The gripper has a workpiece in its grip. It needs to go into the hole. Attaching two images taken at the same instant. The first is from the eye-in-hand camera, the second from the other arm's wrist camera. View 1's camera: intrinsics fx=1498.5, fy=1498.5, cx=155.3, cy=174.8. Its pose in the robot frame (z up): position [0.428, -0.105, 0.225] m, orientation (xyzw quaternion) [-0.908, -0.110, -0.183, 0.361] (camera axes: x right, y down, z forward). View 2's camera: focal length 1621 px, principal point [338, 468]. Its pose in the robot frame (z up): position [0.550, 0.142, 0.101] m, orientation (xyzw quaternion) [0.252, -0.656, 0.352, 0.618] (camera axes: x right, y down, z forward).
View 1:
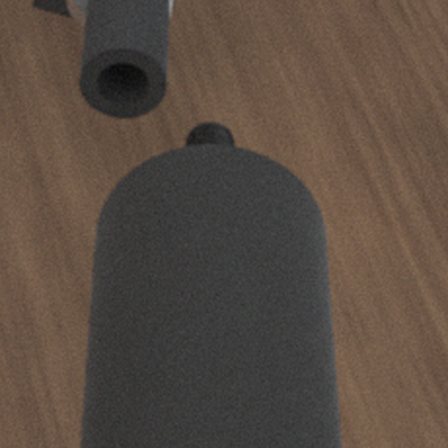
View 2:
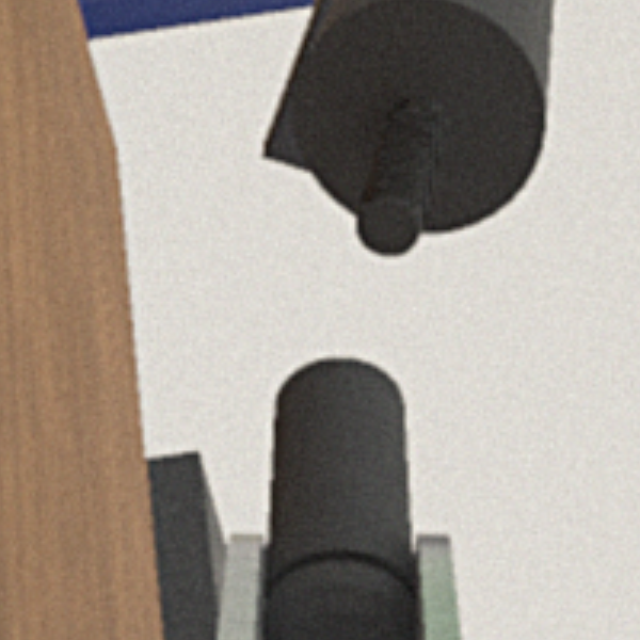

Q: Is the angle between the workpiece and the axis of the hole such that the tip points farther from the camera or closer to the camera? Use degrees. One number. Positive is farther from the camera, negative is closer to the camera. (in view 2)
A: -4

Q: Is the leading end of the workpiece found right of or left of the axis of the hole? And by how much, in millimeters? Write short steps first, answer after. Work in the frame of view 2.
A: Tip at [387, 229], hole at [339, 410]
Gap along the axis ≈ 12.2 mm
Pushed straight in, it lands at [391, 309]
Its miss has a component of 53.8 px right
Scale that way ≈ 12.24 px/mm
Offset = 53.8 / 12.24 = 4.4 mm
Answer: right, 4.4 mm

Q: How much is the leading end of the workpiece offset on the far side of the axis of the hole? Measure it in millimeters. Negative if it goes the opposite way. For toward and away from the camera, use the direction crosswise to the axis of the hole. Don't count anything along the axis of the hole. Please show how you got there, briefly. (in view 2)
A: View 2: tip at [387, 229], hole at [339, 410]
View 1: tip at [210, 141], hole at [123, 84]
Let g be the gap along the axis, d the offset away from view 2's camera, and s the offset to the right in view 2
s ≈ 4.4 mm
In view 2 it looks 15.5 mm out along the axis: 0.61 g - 0.79 d + 0.02 s = 15.5
In view 1 it looks 10.9 mm across the axis (right is positive): -0.96 d + 0.27 s = 10.9
Solving: g = 12.2 mm, d = -10.1 mm
Answer: -10.1
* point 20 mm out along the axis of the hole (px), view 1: [115, 187]
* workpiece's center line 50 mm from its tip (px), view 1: [210, 412]
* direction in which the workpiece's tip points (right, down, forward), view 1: [0.03, -0.51, 0.86]
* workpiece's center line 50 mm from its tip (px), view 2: [447, 17]
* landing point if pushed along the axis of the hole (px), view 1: [209, 80]

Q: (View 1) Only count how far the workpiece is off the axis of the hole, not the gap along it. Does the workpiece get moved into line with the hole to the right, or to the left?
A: left

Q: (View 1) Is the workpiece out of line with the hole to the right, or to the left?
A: right
